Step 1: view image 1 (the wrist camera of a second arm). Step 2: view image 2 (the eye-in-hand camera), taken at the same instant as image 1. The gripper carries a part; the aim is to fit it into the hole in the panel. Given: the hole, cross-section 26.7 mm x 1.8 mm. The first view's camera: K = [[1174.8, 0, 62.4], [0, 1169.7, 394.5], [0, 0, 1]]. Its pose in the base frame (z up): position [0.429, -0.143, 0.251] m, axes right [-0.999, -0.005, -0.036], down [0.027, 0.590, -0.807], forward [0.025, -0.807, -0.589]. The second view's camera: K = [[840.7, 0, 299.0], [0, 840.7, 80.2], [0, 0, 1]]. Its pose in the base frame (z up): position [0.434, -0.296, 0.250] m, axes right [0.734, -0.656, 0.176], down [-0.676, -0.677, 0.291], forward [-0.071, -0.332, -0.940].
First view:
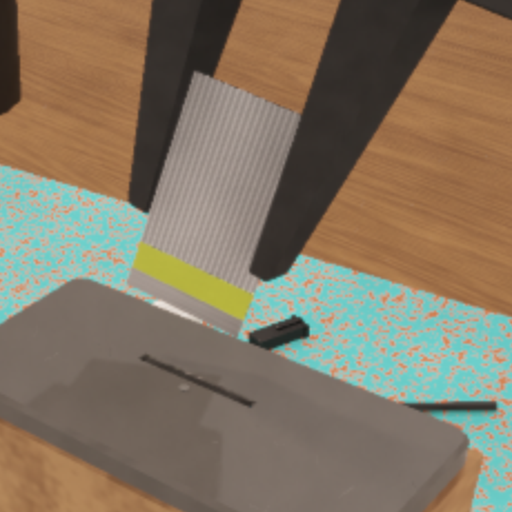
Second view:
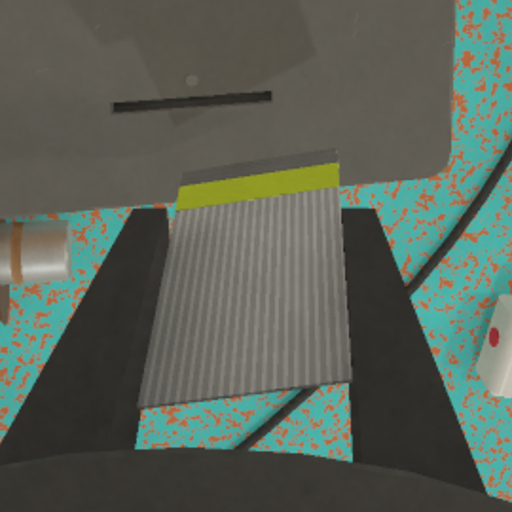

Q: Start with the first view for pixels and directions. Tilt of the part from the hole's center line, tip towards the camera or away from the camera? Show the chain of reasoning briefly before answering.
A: If it were straight, the part would be seen about 58° from end-on
It's seen about 64° from end-on
Its tail end leans 64 - 58 = 6° away from the camera, so its tip points towards the camera
Answer: towards

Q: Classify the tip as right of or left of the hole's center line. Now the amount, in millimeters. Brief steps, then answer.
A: Tip at [181, 309], hole at [196, 379]
Gap along the axis ≈ 8.7 mm
Pushed straight in, it lands at [180, 344]
Its miss has a component of 16.7 px left
Scale that way ≈ 4.93 px/mm
Offset = 16.7 / 4.93 = 3.4 mm
Answer: left, 3.4 mm

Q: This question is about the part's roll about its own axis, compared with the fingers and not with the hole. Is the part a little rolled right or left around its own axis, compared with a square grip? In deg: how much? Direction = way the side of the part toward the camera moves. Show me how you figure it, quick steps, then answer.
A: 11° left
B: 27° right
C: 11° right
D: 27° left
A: Across its tip, its midline runs from [128, 283] to [236, 336]
Square in the fingers, that would run from [134, 280] to [231, 339]
So it's rolled about 11° right
Answer: C

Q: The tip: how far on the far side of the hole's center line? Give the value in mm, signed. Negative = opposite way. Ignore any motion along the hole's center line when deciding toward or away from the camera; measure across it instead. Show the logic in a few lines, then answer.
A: The first view: tip at [181, 309], hole at [196, 379]
The second view: tip at [259, 162], hole at [193, 102]
Let g be the gap along the axis, d the offset away from the first view's camera, and s the offset to the right in the first view
s ≈ -3.4 mm
In the first view it looks 14.2 mm out along the axis: 0.82 g + 0.58 d + 0.01 s = 14.2
In the second view it looks 11.6 mm out along the axis: 0.32 g + 0.83 d + 0.45 s = 11.6
Solving: g = 8.5 mm, d = 12.5 mm
Answer: 12.5

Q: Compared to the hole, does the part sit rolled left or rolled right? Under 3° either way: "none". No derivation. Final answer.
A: right
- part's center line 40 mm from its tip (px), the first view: [246, 126]
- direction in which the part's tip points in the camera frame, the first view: [-0.25, 0.81, 0.52]
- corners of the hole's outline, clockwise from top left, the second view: [112, 103], [271, 91], [271, 101], [113, 113]
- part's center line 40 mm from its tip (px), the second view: [246, 354]
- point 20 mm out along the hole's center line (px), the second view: [201, 145]
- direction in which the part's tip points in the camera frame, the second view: [0.00, -0.51, 0.86]
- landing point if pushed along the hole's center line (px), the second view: [253, 143]
